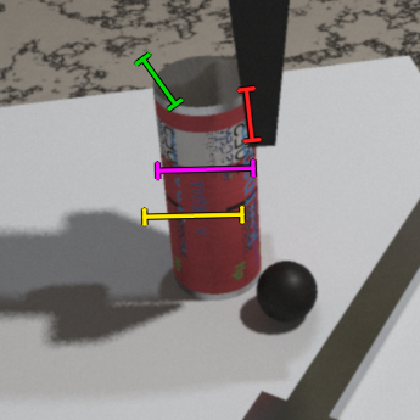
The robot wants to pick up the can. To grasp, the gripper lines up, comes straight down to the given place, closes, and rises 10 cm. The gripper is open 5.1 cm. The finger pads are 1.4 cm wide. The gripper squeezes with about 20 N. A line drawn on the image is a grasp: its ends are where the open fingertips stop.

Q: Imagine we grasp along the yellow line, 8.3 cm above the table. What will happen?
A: The fingers miss it, and close on air.
